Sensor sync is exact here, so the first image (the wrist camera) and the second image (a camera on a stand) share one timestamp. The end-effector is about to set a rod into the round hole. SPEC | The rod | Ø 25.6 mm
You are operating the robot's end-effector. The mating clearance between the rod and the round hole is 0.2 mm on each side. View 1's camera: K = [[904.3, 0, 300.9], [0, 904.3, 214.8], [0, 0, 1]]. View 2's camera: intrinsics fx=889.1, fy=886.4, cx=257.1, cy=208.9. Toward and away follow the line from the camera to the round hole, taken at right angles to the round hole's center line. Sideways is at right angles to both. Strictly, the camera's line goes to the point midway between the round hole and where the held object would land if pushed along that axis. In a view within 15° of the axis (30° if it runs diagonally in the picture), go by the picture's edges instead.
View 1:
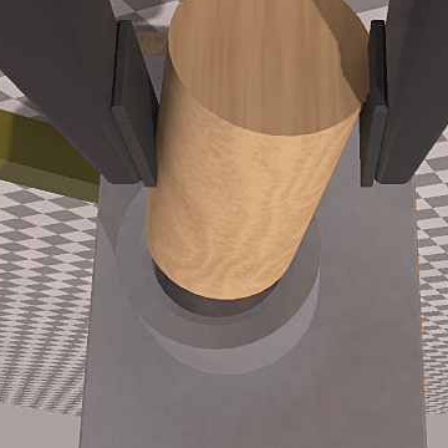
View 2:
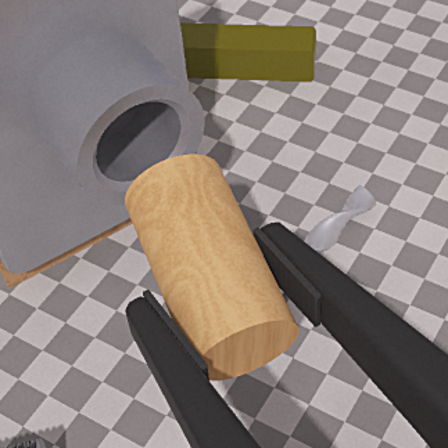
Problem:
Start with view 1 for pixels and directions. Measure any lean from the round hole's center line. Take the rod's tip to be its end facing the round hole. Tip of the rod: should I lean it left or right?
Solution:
Right.
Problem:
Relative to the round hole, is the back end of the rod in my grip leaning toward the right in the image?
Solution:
Yes
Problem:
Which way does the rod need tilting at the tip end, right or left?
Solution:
Right
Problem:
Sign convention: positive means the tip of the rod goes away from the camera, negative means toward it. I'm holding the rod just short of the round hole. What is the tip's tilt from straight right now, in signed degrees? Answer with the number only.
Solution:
-5.5
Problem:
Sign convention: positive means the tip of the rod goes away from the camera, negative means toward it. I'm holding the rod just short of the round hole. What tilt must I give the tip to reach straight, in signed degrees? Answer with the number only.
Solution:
5.5
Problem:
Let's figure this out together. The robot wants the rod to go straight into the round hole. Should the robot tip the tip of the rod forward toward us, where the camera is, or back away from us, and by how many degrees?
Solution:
Back away from us, 5.5 degrees.
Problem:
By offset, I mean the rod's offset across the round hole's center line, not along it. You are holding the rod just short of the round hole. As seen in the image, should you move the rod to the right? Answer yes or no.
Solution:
No
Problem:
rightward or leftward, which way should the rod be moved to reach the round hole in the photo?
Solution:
leftward
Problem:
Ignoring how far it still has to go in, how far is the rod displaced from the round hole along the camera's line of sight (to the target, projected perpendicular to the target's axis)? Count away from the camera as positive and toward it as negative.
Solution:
-3.6 mm
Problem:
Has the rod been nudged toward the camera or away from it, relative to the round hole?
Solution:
Toward it
